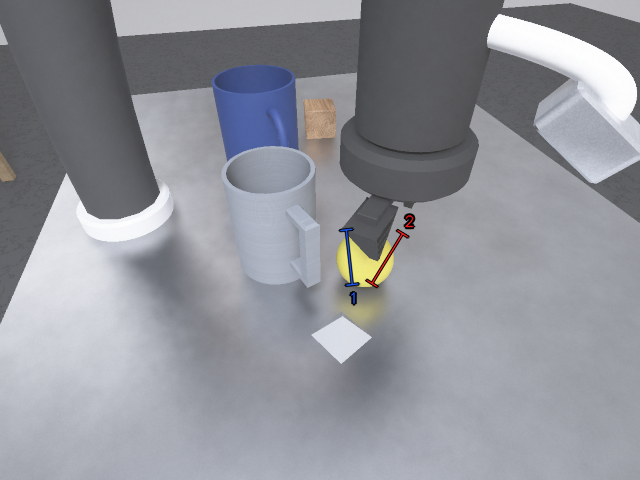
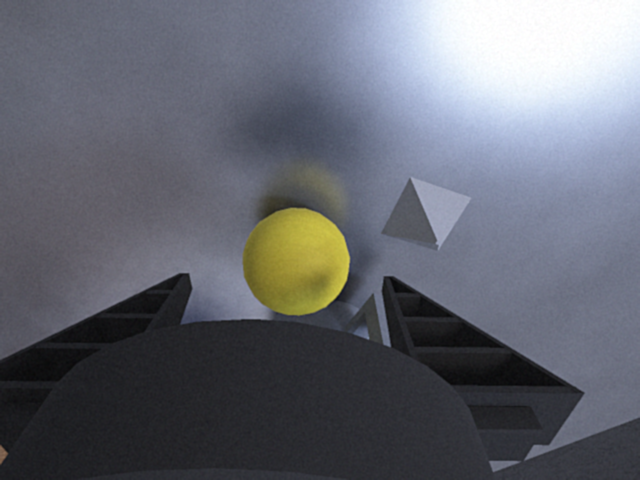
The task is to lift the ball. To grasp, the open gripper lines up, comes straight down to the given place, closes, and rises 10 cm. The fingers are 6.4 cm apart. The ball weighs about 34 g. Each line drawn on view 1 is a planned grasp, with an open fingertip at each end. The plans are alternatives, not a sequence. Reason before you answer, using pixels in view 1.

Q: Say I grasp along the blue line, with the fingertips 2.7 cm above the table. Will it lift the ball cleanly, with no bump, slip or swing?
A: Open fingertips: (346, 229) and (352, 284)
Way in: the body of the gripper hits the mug at (306, 178).
Answer: No.

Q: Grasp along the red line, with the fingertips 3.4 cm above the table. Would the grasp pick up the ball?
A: Open fingertips: (371, 283) and (402, 233)
Way in: clear.
The fingers overlap it by 0.7 cm from their tips.
They meet a corner or a slope.
That's too steep for friction to hold.
Answer: No.
